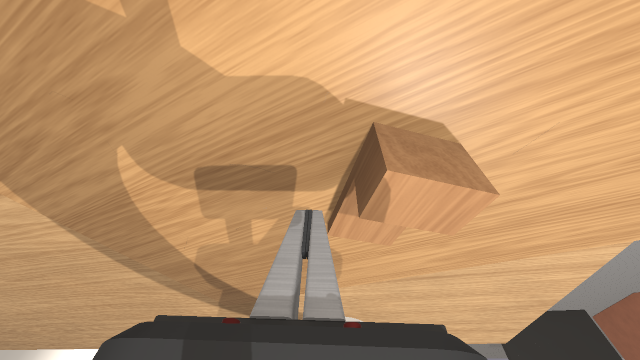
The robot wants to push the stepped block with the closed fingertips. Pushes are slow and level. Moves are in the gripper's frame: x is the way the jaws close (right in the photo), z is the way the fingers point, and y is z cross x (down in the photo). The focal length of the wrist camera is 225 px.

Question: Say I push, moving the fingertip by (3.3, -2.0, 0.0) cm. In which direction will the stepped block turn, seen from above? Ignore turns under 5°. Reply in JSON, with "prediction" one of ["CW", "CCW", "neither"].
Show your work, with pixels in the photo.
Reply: The push goes from (309, 213) to (377, 187).
In the photo, it goes mostly right.
The center of mass is at (397, 191). Projected to the push's height, it's at (400, 203).
The push's line passes above the center of mass.
Pushing right, above the center of mass, turns it clockwise.
Answer: {"prediction": "CW"}

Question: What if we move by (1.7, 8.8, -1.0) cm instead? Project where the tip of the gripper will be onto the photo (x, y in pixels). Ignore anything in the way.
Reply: (336, 296)

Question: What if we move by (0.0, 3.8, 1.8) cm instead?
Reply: (313, 227)

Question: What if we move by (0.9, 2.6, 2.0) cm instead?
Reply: (326, 214)

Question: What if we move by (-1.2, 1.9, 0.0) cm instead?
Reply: (291, 234)
